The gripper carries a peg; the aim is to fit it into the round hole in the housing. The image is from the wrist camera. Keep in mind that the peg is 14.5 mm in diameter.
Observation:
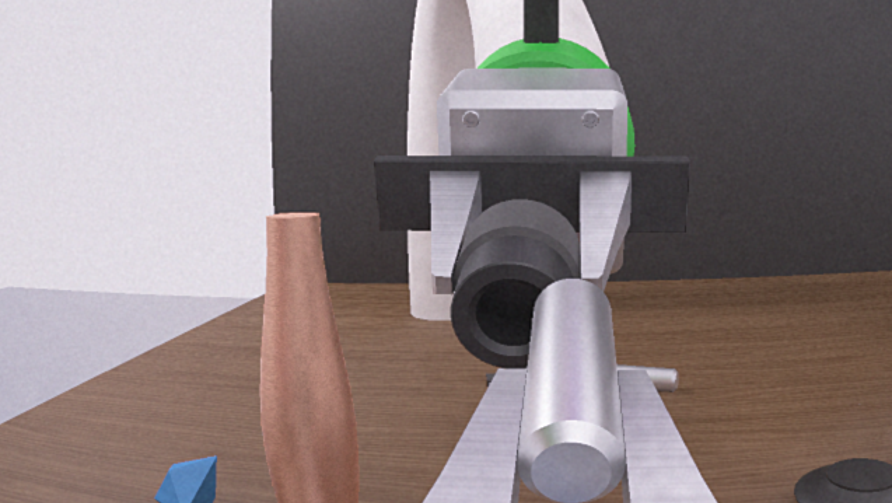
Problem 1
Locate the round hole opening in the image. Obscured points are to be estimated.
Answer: (511, 318)
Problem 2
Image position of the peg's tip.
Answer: (572, 309)
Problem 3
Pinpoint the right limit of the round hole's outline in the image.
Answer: (548, 321)
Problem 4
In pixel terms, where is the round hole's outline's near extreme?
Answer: (513, 285)
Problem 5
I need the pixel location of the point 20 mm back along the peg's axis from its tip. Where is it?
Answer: (572, 361)
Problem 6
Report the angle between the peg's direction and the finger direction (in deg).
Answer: 4
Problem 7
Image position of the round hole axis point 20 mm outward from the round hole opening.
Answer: (503, 372)
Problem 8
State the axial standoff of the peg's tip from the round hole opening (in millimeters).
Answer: 7.2
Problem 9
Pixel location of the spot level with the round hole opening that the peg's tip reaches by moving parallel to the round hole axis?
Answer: (572, 291)
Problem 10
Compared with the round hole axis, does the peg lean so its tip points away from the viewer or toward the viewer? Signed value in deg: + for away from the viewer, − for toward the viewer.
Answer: +3
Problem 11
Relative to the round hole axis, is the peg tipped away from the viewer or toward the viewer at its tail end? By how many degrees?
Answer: 3° toward
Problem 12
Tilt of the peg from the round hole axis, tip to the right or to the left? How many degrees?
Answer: 0°
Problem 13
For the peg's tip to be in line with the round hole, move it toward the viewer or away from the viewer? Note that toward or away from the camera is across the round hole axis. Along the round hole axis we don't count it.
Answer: away
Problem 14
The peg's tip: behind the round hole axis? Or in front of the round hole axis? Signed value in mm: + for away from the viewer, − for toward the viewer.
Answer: -7.3
